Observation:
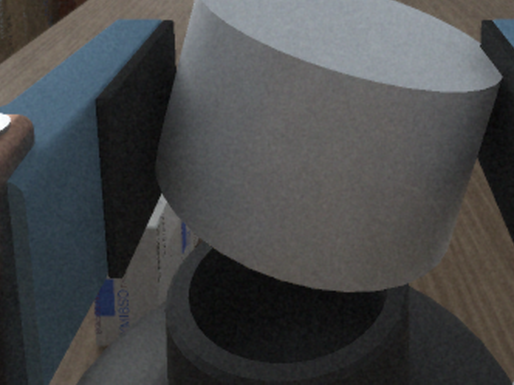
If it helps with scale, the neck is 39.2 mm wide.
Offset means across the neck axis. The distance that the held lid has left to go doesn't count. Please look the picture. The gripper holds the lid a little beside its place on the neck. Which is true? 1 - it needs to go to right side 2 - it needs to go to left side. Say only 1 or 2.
2

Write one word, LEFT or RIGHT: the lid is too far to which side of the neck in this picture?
RIGHT

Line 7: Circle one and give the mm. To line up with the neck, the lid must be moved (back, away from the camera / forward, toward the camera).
Back, away from the camera, 4.1 mm

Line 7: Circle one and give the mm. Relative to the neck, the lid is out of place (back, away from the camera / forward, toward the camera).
Forward, toward the camera, 4.1 mm

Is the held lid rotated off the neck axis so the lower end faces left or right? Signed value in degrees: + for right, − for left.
-15

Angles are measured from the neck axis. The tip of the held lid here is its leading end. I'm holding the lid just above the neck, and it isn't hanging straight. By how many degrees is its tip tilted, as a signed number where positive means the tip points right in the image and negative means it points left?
-15°
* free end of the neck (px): (289, 278)
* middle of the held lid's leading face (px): (305, 177)
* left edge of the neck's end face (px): (173, 284)
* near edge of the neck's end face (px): (288, 380)
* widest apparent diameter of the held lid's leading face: 306 px
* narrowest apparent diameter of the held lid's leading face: 170 px
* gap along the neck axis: 19.8 mm
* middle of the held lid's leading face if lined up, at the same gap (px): (288, 164)
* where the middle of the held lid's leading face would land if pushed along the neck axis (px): (306, 296)
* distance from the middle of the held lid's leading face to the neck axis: 4.9 mm
